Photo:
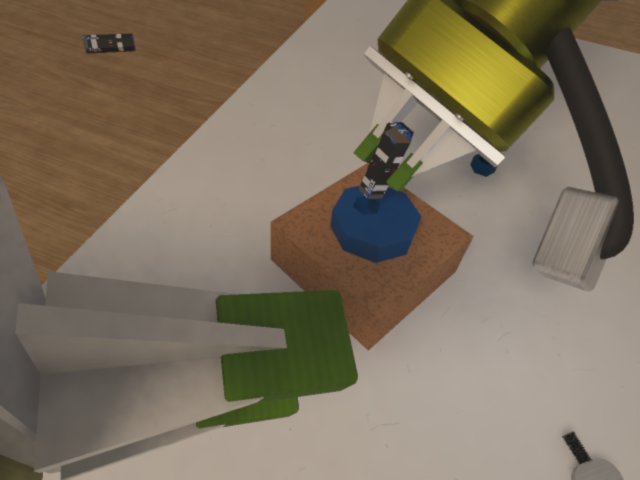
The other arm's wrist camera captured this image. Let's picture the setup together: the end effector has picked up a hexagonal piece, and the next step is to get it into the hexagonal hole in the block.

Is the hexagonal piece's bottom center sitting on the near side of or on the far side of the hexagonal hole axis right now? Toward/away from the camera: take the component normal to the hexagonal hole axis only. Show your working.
Bottom at [371, 188], hexagonal hole at [366, 205]
Gap along the axis ≈ 13.1 mm
Pushed straight in, it lands at [368, 204]
Its miss has a component of 1.5 px to the far side
Scale that way ≈ 1.1 px/mm
Offset = 1.5 / 1.1 = 1.4 mm
So: Far side
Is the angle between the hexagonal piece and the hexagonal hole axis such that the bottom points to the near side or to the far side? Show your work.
If it were straight, the hexagonal piece would be seen about 48° from end-on
It's seen about 43° from end-on
Its back end leans 48 - 43 = 5° to the near side, so its bottom points to the far side
So: Far side
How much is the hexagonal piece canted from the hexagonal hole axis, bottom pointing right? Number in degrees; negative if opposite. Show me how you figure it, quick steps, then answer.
Bottom at [371, 188]
30 mm back along its center line: [387, 155]
If it were straight, that would be at [380, 150]
The difference has a component of 8.2 px right
At about 1.78 px/mm, that's 8.2 / 1.78 = 4.6 mm
Its back end leans asin(4.6 / 30) = 9° that way, so its bottom points left
So: -9
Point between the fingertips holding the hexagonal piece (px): [377, 172]
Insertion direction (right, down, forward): [-0.08, 0.65, 0.76]
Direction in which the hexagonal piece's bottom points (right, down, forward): [-0.21, 0.54, 0.82]
